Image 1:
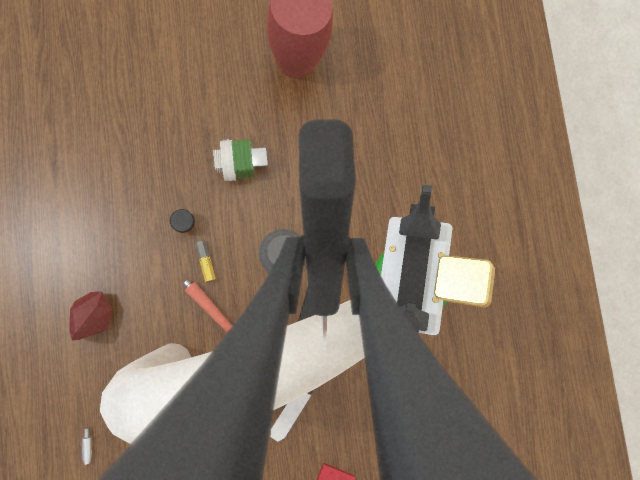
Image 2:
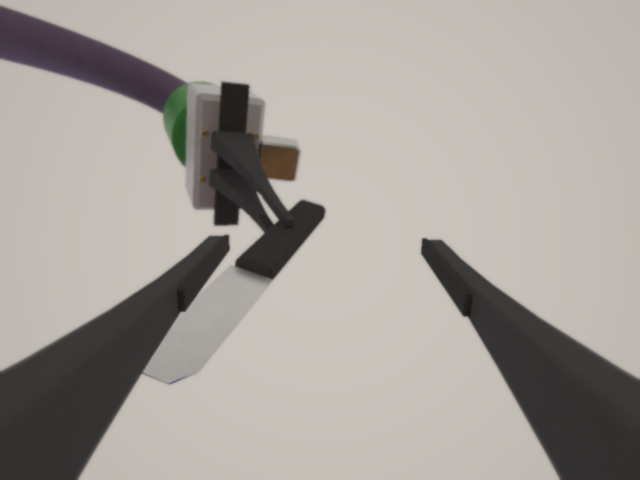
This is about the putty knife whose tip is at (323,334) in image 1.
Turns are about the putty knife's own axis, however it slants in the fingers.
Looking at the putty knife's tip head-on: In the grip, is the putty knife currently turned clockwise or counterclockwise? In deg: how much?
3° clockwise
